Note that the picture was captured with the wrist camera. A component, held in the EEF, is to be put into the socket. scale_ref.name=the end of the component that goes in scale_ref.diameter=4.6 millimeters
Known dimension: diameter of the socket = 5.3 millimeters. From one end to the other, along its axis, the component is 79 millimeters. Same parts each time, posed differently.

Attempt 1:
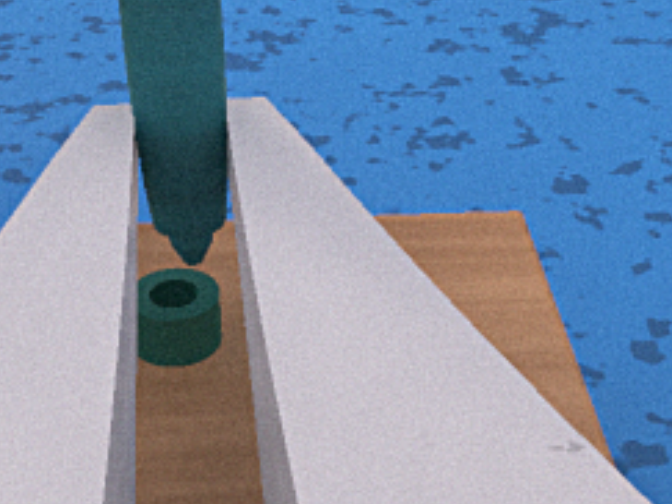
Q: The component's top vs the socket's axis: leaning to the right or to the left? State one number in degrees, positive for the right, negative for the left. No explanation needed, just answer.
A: -1
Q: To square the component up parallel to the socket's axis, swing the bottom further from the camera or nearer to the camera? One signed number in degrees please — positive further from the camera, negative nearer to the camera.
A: 2
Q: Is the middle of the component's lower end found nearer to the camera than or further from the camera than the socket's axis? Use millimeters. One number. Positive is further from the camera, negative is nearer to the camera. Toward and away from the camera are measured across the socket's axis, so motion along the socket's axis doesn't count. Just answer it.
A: 2
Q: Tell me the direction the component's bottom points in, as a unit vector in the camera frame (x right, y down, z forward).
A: [0.05, 0.92, 0.40]

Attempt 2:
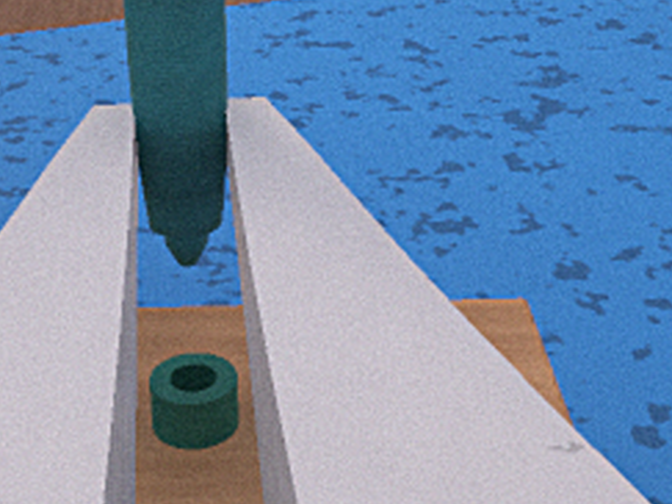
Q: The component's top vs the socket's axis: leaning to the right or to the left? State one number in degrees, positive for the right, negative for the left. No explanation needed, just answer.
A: 0
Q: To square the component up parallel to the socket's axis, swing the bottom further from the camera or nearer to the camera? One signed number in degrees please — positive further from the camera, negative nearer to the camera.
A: 0
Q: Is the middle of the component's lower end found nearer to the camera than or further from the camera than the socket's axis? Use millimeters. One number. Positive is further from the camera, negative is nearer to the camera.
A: 0
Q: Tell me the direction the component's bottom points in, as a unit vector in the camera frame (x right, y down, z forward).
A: [0.02, 0.93, 0.37]

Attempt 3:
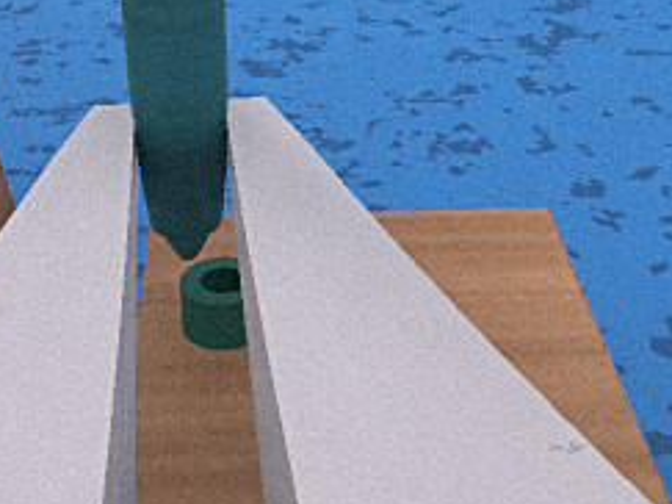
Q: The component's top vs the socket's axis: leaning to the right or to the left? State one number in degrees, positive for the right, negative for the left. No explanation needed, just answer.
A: 0
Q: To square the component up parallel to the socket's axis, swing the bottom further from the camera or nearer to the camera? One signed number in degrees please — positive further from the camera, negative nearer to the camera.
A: -7
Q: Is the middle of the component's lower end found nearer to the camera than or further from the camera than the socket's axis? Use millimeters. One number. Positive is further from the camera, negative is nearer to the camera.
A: -2
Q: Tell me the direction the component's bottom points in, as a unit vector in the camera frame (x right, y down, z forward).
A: [0.01, 0.86, 0.51]

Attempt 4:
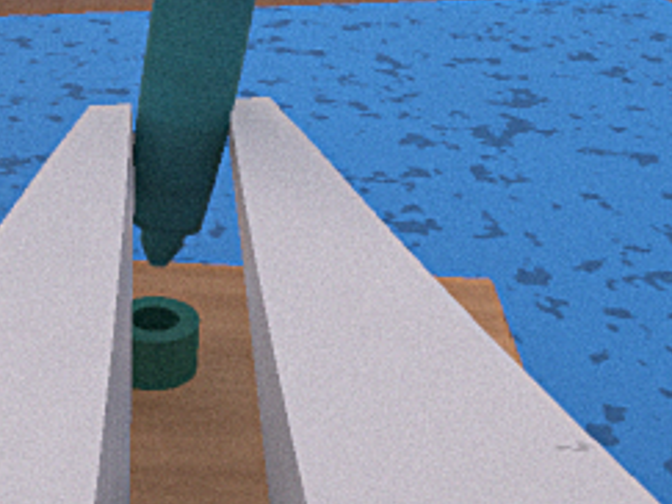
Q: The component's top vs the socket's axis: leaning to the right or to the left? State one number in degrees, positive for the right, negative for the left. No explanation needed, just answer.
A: 7
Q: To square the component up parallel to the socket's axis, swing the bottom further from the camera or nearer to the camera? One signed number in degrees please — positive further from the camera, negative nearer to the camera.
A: 3
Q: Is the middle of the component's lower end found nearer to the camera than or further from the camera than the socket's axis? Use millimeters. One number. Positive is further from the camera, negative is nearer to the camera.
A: -2
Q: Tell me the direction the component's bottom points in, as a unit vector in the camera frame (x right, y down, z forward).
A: [-0.19, 0.94, 0.28]

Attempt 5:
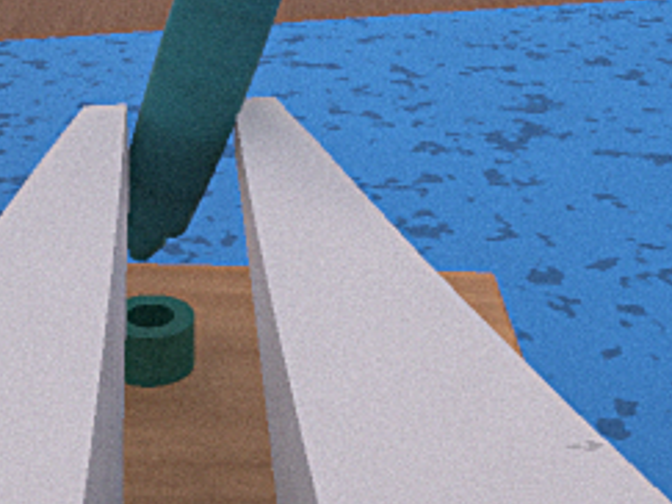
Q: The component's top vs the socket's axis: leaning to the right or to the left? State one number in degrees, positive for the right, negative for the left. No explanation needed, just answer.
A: 17
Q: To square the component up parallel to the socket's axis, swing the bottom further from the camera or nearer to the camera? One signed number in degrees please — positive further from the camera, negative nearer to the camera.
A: -6
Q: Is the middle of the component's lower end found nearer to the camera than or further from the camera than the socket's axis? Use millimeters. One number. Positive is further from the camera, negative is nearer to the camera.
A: -1
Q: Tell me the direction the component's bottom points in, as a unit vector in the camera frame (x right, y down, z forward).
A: [-0.33, 0.88, 0.35]

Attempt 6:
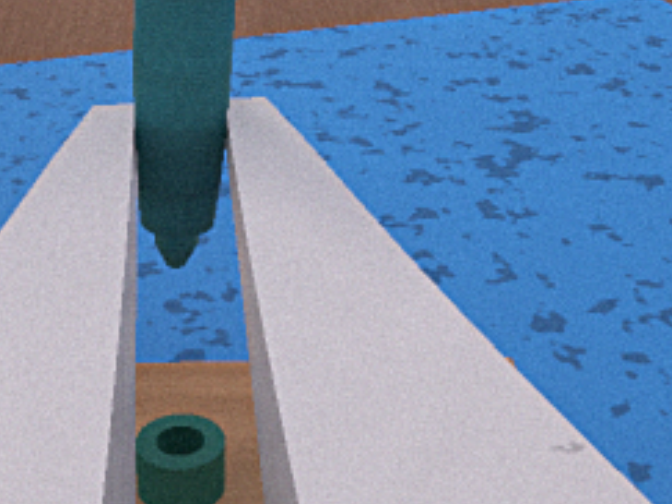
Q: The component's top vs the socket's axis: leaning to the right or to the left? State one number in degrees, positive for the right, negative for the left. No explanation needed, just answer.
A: 3
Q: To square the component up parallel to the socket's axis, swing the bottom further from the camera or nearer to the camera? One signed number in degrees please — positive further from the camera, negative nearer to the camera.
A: 1
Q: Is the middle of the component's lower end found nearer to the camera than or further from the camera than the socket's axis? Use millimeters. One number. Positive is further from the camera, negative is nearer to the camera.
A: 4
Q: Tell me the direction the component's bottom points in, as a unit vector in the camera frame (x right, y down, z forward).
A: [-0.06, 0.94, 0.32]

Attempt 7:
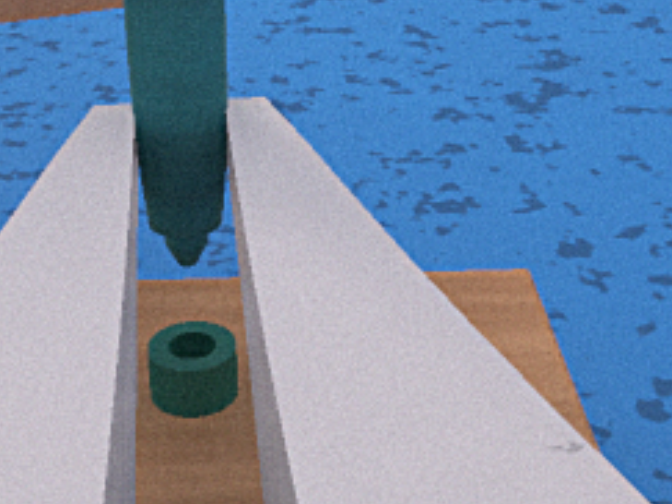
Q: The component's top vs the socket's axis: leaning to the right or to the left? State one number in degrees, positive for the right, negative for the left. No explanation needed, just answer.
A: 0
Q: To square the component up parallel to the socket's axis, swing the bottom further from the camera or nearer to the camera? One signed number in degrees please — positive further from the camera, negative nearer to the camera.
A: 0
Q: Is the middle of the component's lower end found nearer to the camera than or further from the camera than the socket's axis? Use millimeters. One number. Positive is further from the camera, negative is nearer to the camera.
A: 0
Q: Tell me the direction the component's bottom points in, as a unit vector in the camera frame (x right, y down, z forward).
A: [0.02, 0.93, 0.37]

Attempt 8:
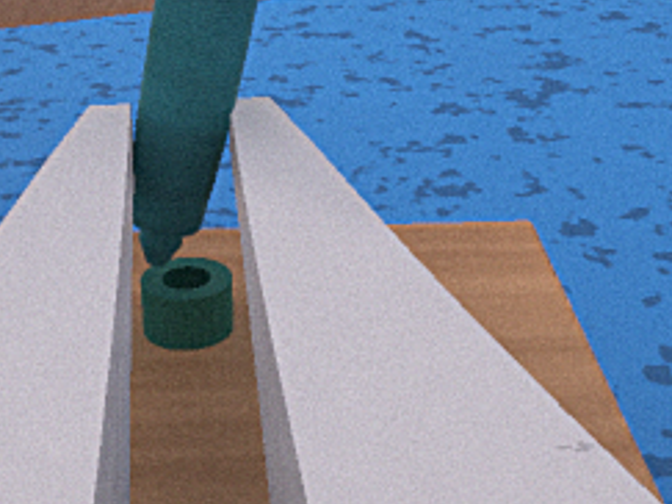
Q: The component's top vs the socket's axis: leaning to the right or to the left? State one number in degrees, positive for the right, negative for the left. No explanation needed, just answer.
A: 13
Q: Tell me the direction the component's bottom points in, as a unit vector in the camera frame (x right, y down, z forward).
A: [-0.20, 0.93, 0.30]
